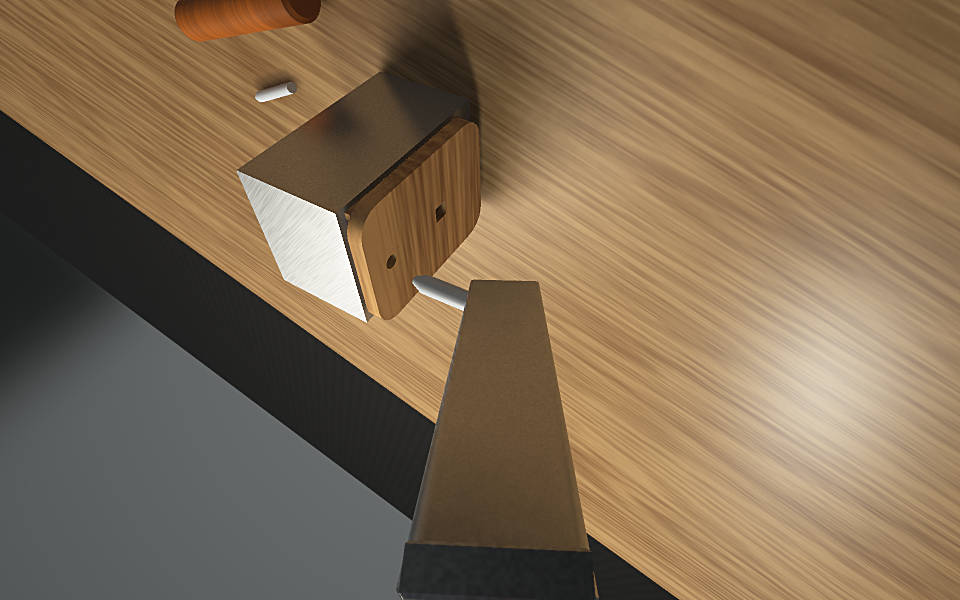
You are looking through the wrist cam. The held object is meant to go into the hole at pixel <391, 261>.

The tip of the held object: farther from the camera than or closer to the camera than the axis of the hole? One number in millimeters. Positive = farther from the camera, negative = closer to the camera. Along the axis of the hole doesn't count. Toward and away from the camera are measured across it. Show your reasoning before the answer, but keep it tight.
Tip at x=415, y=279, hole at x=391, y=261
Gap along the axis ≈ 33.0 mm
Pushed straight in, it lands at x=329, y=240
Its miss has a component of 64.9 px closer to the camera
Scale that way ≈ 1.64 px/mm
Offset = 64.9 / 1.64 = 39.6 mm
Answer: -39.6

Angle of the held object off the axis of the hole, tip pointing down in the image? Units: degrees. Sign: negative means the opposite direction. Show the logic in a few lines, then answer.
Tip at x=415, y=279
10 mm back along its center line: x=444, y=291
If it were straight, that would be at x=443, y=293
The difference has a component of 1.4 px up in the image
At about 3.52 px/mm, that's 1.4 / 3.52 = 0.4 mm
Its back end leans asin(0.4 / 10) = 2° that way, so its tip points down in the image
Answer: 2
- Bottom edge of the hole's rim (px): x=388, y=268
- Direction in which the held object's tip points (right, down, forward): [-0.87, -0.35, 0.34]
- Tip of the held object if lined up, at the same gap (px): x=464, y=295
